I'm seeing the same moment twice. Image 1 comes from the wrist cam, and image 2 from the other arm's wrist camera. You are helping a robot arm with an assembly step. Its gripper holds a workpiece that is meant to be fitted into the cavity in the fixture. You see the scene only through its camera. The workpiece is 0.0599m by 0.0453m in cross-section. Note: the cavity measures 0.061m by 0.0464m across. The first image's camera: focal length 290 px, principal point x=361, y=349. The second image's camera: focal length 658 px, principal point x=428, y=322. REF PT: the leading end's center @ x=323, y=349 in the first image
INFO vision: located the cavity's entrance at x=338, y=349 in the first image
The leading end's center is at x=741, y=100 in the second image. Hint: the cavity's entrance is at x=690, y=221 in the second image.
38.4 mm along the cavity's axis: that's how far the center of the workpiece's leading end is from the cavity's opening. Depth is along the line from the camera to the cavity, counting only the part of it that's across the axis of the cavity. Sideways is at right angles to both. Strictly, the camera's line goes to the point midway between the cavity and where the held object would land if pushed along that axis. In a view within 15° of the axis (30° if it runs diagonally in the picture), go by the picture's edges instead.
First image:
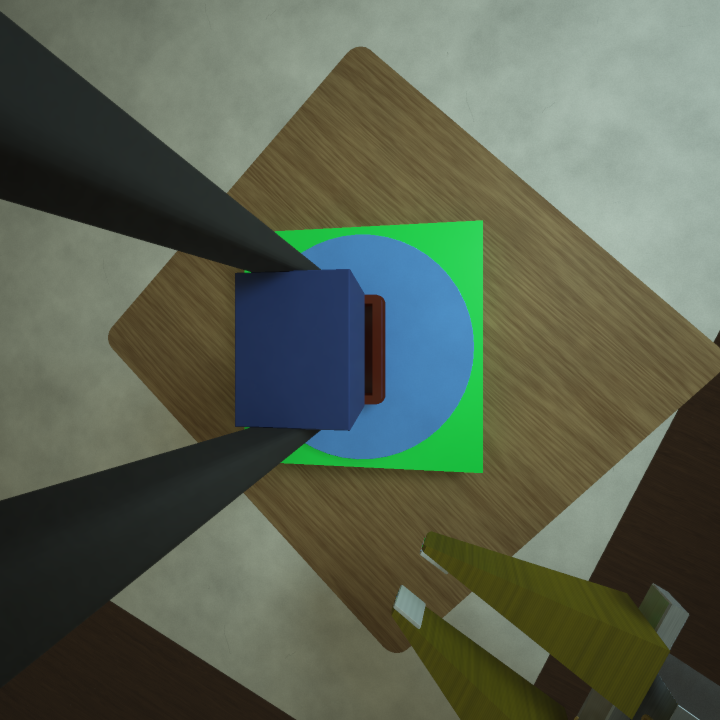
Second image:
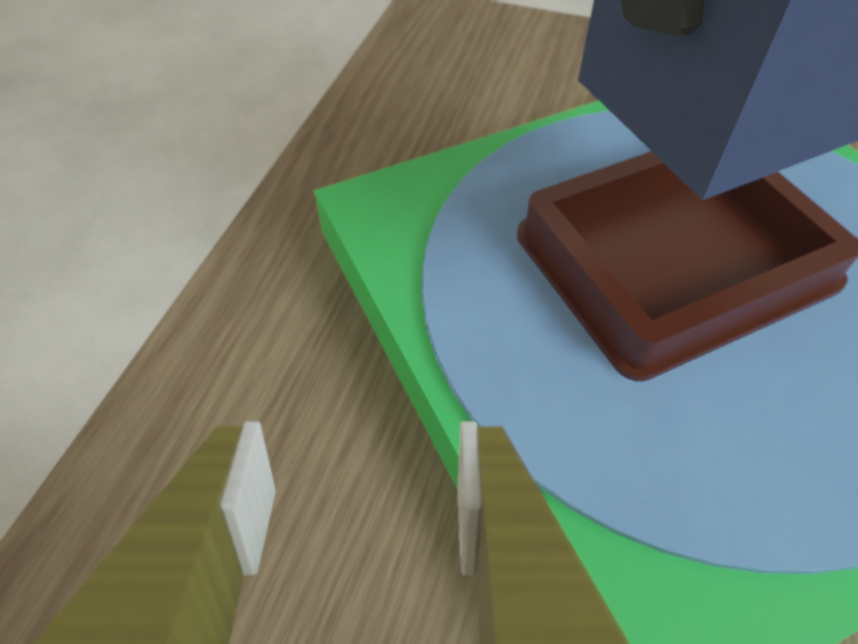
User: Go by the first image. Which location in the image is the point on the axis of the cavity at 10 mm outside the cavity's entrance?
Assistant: x=335, y=349

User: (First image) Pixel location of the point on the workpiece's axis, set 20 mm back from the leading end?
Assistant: x=312, y=349

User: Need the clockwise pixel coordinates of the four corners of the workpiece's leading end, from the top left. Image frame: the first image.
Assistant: x=283, y=296, x=363, y=294, x=363, y=405, x=283, y=403

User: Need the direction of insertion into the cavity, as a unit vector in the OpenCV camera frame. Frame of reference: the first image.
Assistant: [0.12, 0.00, 0.99]

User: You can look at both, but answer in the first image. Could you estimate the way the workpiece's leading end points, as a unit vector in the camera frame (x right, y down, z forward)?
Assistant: [0.13, 0.00, 0.99]

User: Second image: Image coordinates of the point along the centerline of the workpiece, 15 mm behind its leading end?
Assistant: x=767, y=39

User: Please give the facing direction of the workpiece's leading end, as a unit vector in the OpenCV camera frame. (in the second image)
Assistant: [0.01, 0.59, 0.80]

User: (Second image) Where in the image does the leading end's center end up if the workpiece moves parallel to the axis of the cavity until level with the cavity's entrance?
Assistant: x=689, y=220

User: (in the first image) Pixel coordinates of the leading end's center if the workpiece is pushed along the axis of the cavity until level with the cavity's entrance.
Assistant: x=337, y=349

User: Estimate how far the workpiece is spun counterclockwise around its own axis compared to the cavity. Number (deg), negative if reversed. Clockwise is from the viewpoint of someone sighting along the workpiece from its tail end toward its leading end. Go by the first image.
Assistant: 0

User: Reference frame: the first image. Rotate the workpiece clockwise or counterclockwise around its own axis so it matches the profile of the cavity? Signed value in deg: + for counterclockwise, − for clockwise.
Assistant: 0
